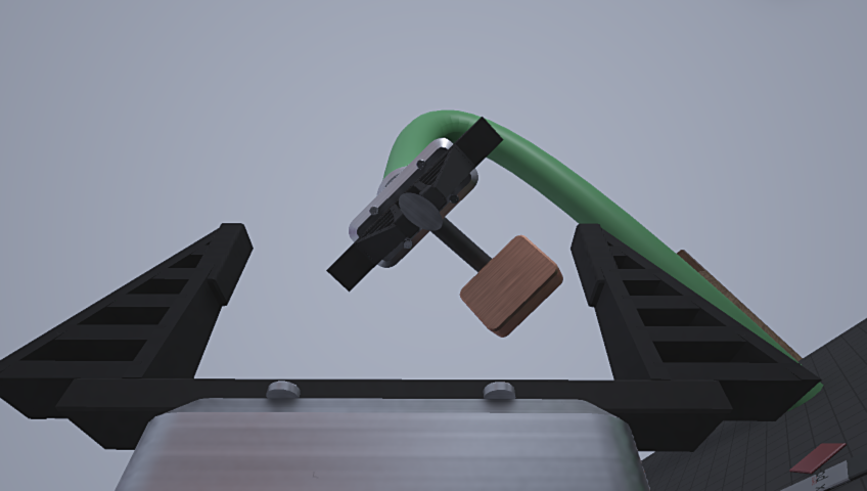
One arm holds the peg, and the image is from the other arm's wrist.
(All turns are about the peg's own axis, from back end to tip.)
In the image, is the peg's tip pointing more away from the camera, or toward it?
toward

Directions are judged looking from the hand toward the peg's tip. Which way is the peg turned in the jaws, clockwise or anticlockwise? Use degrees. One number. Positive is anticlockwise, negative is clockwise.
-8

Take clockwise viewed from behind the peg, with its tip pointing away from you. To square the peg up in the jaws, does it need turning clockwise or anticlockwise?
anticlockwise

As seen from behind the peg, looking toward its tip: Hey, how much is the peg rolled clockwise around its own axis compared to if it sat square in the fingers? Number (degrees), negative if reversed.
8
